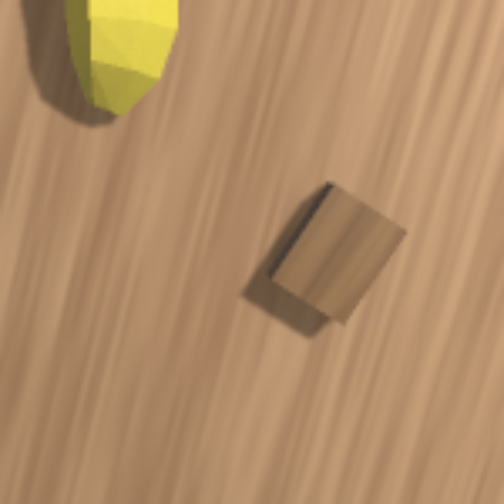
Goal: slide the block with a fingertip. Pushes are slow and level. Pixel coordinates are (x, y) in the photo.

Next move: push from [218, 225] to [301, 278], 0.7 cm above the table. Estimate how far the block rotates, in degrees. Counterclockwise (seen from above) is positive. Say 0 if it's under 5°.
27
